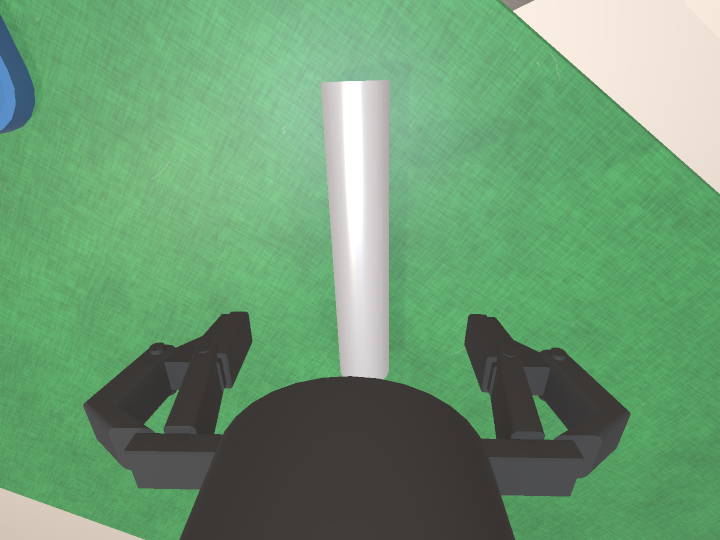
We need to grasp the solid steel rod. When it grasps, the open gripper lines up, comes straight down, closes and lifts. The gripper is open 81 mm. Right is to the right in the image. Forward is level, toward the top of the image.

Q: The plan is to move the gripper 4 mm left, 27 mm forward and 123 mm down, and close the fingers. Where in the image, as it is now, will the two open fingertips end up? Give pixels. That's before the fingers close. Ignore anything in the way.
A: (291, 181) and (419, 182)

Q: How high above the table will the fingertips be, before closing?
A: 31 mm

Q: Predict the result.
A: It slips out of the fingers as they lift.
